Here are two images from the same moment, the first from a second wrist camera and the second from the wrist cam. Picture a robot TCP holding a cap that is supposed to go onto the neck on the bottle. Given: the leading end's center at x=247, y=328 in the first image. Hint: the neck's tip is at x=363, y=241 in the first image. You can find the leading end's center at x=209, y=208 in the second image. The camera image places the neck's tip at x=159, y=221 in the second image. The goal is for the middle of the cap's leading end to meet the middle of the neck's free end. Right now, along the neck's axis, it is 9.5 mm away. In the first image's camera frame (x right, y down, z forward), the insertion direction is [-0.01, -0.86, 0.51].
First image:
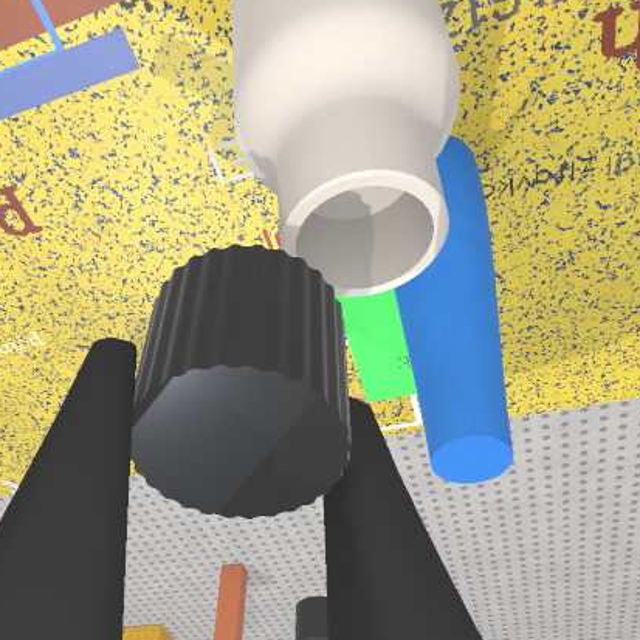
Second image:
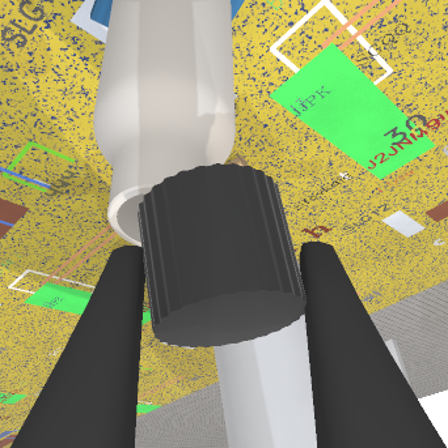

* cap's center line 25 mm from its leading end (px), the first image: x=237, y=442
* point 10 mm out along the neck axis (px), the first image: x=370, y=289
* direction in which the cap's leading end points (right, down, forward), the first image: [0.07, -0.74, 0.67]
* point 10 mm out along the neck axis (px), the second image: x=157, y=253
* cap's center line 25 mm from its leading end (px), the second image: x=229, y=315
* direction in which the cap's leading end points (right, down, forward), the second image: [-0.17, -0.92, 0.36]
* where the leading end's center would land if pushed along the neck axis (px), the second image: x=209, y=175
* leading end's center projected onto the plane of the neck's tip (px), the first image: x=246, y=284
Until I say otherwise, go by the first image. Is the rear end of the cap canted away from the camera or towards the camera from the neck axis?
towards
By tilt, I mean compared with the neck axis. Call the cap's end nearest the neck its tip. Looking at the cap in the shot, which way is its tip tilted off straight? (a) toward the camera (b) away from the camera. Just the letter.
b
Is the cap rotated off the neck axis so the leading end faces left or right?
right
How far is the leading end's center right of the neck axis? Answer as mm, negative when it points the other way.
-19.4
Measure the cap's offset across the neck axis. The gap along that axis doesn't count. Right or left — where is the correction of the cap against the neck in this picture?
Right
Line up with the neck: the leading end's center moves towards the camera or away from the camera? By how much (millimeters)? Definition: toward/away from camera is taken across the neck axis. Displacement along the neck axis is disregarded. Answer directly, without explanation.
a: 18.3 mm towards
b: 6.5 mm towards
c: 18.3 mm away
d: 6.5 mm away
b
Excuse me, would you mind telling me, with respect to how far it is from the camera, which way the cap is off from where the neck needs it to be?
Too far from the camera
